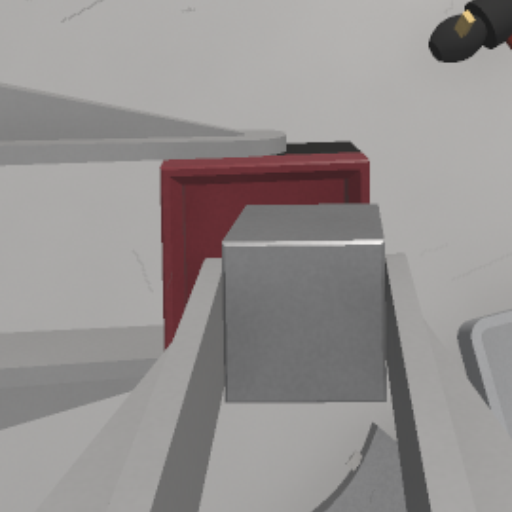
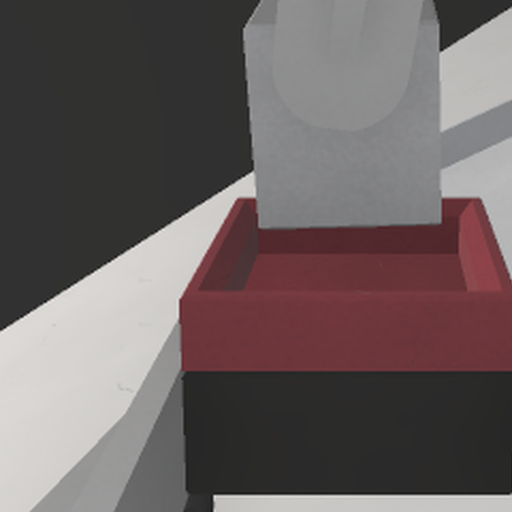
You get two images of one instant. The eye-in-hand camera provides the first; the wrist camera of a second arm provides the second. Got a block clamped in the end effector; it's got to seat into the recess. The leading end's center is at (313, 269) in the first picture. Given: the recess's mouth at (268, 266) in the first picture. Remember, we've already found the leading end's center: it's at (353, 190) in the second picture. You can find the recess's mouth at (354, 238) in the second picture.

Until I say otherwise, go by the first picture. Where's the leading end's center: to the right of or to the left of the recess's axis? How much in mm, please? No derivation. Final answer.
Right, 7.5 mm
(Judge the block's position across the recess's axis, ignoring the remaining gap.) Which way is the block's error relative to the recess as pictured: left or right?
Right
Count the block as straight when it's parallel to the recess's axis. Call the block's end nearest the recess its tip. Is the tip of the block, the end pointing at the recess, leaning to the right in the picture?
Yes
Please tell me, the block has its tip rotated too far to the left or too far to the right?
Too far to the right.
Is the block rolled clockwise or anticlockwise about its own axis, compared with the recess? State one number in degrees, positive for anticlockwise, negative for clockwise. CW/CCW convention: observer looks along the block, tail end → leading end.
0
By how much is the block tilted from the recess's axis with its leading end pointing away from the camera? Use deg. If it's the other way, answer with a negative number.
3
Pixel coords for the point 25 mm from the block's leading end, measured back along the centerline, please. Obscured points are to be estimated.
(304, 319)
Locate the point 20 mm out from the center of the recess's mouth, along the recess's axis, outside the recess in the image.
(274, 307)
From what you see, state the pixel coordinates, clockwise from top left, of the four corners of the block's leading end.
(249, 207), (375, 205), (377, 330), (252, 332)
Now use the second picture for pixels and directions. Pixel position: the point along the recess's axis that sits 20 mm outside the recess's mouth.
(354, 86)
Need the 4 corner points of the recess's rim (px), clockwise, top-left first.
(256, 203), (459, 203), (482, 283), (218, 283)
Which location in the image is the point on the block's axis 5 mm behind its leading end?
(351, 156)
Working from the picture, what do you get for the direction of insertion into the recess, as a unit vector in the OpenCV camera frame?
[0.00, 0.99, 0.15]
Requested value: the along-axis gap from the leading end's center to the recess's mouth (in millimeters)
4.2 mm
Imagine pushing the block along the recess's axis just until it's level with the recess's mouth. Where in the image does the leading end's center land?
(353, 219)
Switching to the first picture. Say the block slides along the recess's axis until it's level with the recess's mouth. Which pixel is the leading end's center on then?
(311, 261)
